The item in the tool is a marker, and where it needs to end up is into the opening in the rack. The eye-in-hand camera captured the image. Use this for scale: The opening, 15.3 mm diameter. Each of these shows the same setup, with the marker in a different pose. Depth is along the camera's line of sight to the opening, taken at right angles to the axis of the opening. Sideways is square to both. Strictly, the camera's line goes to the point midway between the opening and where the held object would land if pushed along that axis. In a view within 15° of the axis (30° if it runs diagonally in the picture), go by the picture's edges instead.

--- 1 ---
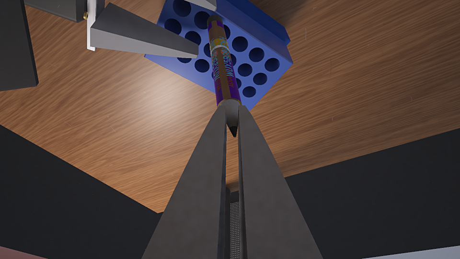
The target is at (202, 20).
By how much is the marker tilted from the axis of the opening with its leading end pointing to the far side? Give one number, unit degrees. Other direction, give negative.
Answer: -1
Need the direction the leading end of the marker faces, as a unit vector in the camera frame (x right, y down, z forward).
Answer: [-0.13, -0.74, 0.67]

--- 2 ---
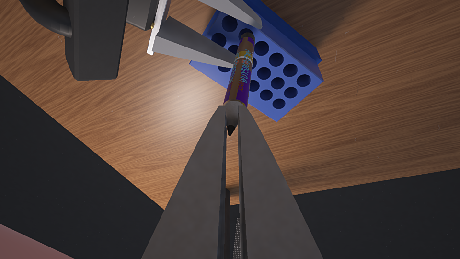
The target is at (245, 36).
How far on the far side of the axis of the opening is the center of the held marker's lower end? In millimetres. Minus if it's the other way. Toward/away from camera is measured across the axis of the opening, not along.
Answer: -4
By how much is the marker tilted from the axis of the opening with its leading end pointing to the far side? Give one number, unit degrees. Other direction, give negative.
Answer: 0
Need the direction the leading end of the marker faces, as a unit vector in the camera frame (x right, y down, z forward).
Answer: [0.12, -0.64, 0.76]

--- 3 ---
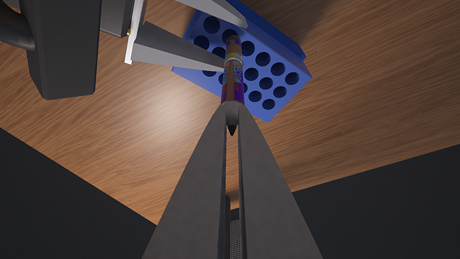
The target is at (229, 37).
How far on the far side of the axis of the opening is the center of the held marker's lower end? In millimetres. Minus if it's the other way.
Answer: 2
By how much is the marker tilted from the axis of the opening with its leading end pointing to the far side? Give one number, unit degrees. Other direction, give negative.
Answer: 1
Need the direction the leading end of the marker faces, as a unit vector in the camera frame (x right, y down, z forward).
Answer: [0.01, -0.63, 0.77]

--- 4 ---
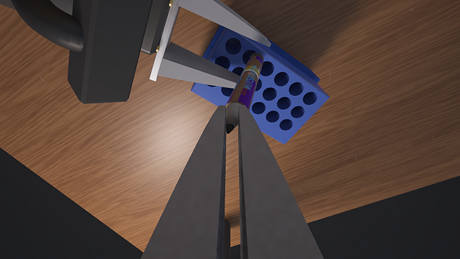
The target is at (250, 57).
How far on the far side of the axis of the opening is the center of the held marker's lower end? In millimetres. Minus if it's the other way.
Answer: 2
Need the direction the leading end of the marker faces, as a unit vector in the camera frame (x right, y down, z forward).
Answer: [0.20, -0.52, 0.83]

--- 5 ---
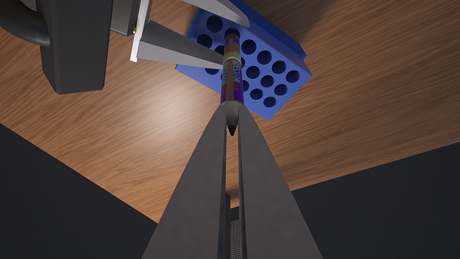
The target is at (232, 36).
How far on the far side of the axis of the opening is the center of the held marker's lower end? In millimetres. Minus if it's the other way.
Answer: 0
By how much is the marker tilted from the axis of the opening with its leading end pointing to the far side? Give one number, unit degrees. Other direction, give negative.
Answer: 0
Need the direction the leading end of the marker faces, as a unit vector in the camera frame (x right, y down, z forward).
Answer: [0.00, -0.64, 0.77]

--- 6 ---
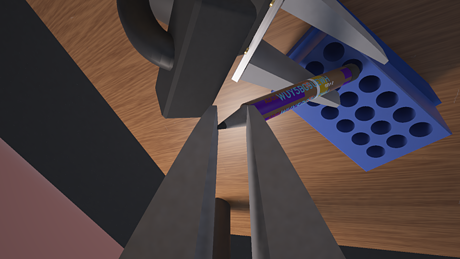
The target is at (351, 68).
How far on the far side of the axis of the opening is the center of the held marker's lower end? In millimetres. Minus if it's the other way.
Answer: 1
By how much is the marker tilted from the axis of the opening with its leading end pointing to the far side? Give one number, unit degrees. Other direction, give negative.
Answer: 16
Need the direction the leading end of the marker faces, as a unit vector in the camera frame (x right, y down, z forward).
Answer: [0.79, -0.34, 0.52]

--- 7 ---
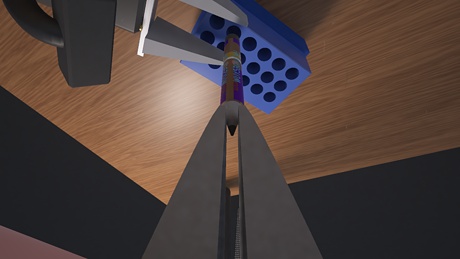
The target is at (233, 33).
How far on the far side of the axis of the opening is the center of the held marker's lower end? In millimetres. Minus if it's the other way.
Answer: -3
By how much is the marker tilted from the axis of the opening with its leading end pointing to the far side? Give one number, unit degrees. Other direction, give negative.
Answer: 4
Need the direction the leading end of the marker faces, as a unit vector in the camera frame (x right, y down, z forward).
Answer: [0.00, -0.64, 0.77]

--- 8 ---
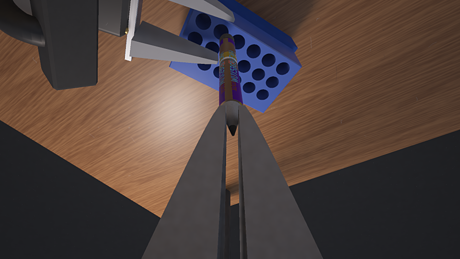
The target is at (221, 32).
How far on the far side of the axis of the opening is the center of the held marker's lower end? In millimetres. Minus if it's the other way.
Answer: -1
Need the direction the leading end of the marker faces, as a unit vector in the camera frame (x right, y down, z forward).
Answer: [-0.04, -0.64, 0.77]
